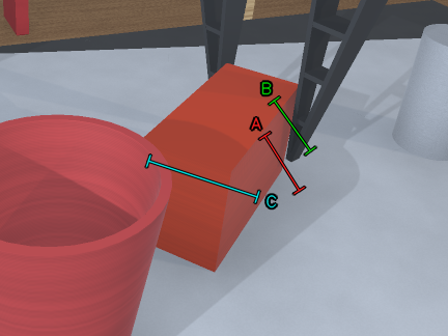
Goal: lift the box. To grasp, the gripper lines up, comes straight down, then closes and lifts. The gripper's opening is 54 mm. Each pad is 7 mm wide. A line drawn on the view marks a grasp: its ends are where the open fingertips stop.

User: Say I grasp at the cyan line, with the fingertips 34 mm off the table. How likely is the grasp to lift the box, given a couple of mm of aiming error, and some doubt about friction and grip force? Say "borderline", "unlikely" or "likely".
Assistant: likely
